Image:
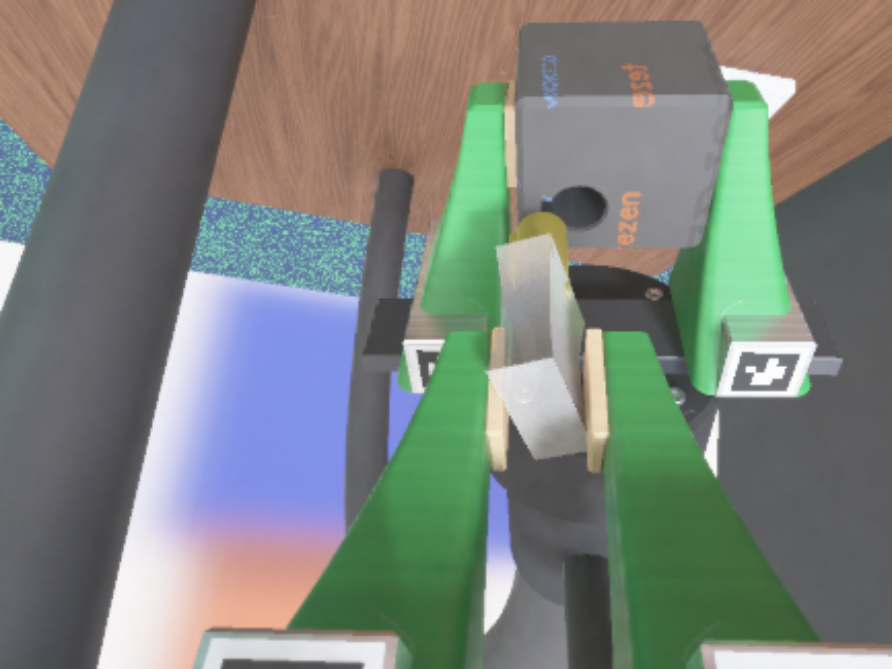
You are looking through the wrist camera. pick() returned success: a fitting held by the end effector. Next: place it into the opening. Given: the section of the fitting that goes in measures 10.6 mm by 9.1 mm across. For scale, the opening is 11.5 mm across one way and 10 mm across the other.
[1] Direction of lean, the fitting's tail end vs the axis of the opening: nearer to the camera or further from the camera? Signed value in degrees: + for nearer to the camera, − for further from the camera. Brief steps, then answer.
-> If it were straight, the fitting would be seen about 42° from end-on
It's seen about 37° from end-on
Its tail end leans 42 - 37 = 5° nearer to the camera, so its tip points further from the camera
So: 5
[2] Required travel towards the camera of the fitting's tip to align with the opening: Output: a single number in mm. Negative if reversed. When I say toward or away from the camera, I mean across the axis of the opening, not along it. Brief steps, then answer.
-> Tip at (541, 230), opening at (578, 209)
Gap along the axis ≈ 2.4 mm
Pushed straight in, it lands at (541, 222)
Its miss has a component of 11.3 px further from the camera
Scale that way ≈ 4.08 px/mm
Offset = 11.3 / 4.08 = 2.8 mm
So: 2.8
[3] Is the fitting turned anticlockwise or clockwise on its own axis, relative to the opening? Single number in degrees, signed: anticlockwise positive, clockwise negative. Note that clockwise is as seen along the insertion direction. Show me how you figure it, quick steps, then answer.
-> Across its tip, its midline runs from (516, 237) to (567, 224)
Matched to the opening, that would run from (514, 230) to (568, 230)
So it's rolled about 18° anticlockwise
So: 18
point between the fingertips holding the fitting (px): (546, 349)
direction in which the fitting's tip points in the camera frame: [0.03, -0.65, 0.76]
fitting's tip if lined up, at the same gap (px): (578, 218)
